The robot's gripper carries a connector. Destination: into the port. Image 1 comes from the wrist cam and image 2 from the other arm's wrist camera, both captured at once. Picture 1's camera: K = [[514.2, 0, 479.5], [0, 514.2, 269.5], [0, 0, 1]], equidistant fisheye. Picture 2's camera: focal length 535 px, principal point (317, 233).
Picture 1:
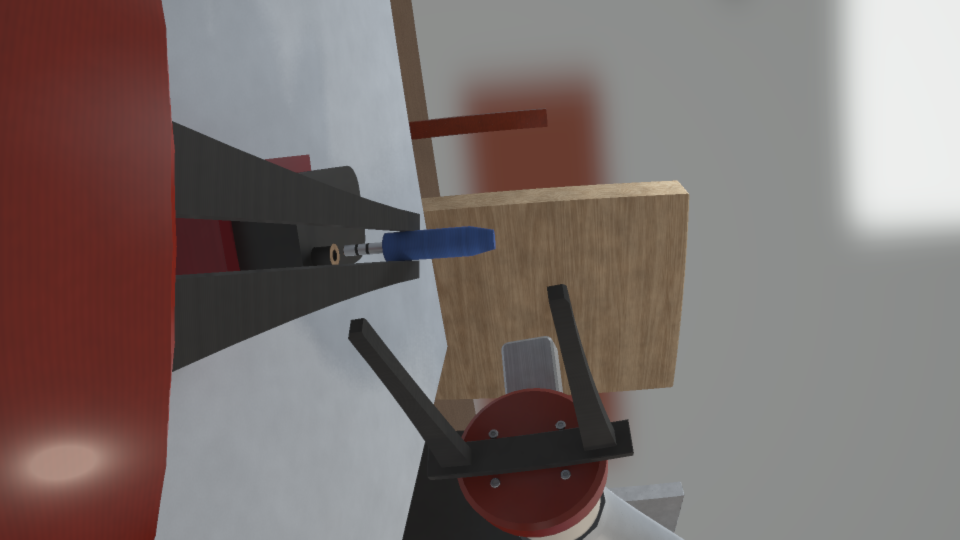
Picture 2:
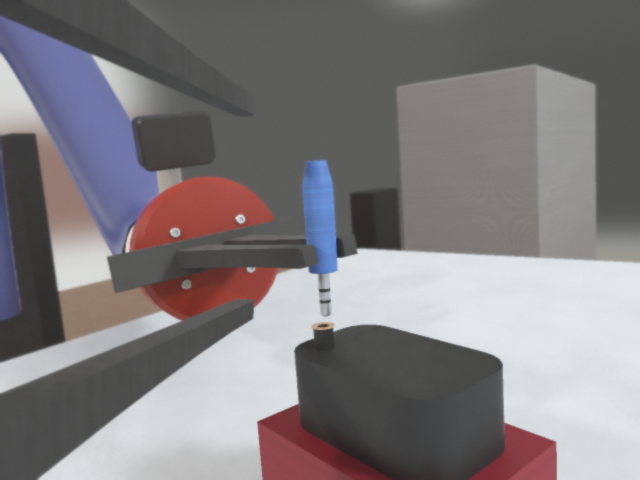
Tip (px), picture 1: (344, 250)
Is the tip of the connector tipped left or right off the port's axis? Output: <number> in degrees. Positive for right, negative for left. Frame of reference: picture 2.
0
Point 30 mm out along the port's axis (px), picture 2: (315, 229)
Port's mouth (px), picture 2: (323, 325)
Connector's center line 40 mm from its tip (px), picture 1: (470, 241)
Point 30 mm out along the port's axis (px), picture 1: (426, 248)
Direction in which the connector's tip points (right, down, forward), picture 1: [-0.99, 0.06, 0.12]
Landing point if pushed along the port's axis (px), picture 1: (334, 251)
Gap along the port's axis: 3.3 mm
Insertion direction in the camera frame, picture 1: [-0.99, 0.06, 0.13]
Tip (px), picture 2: (326, 315)
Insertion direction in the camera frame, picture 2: [0.07, 0.99, 0.14]
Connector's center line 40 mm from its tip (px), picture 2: (317, 185)
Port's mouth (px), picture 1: (334, 255)
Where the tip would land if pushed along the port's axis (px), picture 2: (326, 325)
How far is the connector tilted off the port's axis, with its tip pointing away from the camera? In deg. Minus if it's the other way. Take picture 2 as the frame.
1
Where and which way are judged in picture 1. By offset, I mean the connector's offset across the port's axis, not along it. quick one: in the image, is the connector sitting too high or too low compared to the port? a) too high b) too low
a
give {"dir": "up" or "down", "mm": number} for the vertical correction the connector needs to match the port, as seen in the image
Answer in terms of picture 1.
{"dir": "down", "mm": 1.2}
